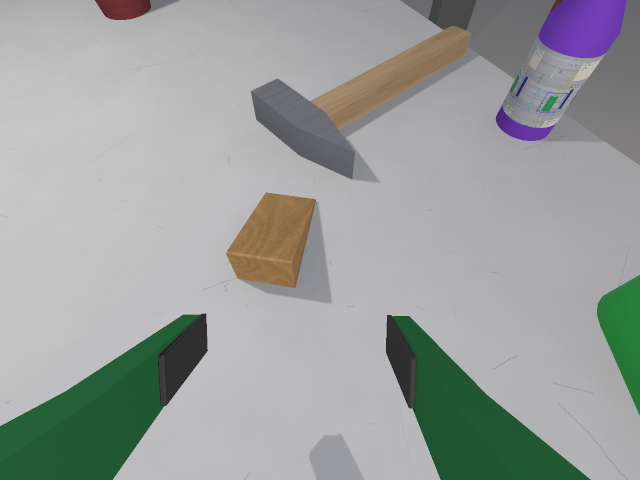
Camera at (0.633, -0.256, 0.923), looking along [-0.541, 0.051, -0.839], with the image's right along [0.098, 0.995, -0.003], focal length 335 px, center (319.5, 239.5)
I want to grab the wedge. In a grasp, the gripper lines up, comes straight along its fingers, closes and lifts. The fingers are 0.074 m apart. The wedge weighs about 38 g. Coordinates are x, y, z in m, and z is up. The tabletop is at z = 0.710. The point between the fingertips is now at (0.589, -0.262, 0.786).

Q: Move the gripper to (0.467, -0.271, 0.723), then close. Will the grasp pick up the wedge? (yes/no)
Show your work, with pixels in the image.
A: Open fingertips: (231, 203) and (328, 203)
Their height above the table: 0.013 m
Way in: clear.
The fingers overlap it by 0.012 m from their tips.
Width at the pads: 0.042 m
Once gripped, the pads press on it about 10° from head-on.
Weight: about 38 g
Center of mass: (274, 240)
The pads can hold that.
Answer: yes
